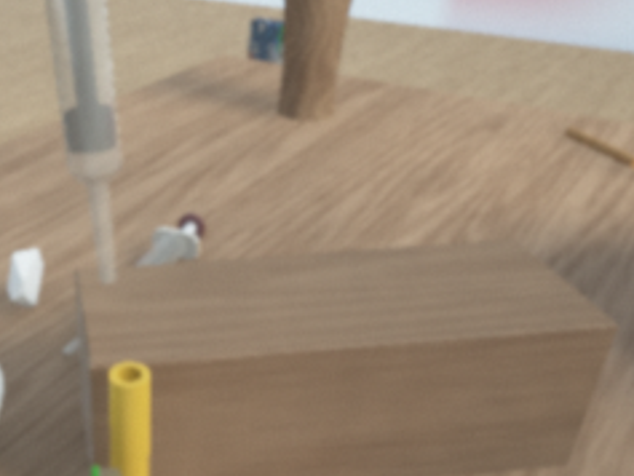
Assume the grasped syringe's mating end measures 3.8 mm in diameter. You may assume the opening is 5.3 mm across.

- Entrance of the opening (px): (129, 374)
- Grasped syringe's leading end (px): (108, 280)
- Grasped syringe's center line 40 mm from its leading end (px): (82, 59)
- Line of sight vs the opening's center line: 54°
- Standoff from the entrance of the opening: 0.0211 m
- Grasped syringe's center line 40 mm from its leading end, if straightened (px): (102, 60)
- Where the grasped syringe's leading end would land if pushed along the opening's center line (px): (110, 372)

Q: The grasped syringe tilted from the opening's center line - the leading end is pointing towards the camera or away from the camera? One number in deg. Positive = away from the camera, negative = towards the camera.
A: -3

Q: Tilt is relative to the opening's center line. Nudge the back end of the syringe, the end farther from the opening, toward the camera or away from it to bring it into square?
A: Toward the camera

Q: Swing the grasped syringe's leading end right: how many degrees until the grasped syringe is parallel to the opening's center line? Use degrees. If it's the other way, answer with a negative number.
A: -5

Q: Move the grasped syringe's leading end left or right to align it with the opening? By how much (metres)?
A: Right, 0.0036 m
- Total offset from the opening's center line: 0.0037 m
